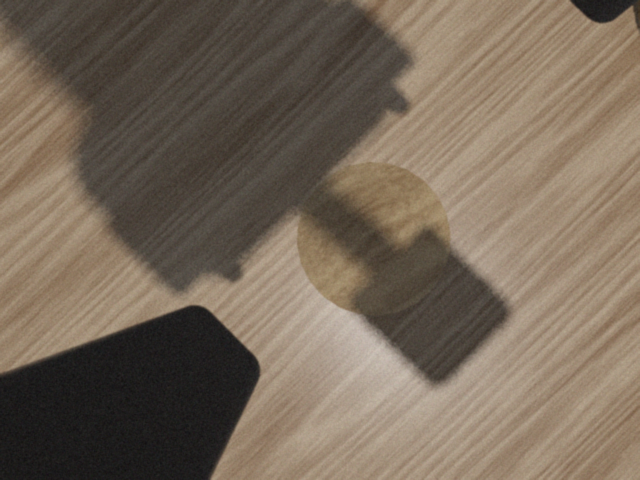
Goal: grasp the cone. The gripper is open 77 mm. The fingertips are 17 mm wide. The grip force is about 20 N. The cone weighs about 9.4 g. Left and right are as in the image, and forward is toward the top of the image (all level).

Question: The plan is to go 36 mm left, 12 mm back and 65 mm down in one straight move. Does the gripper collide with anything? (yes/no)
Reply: no
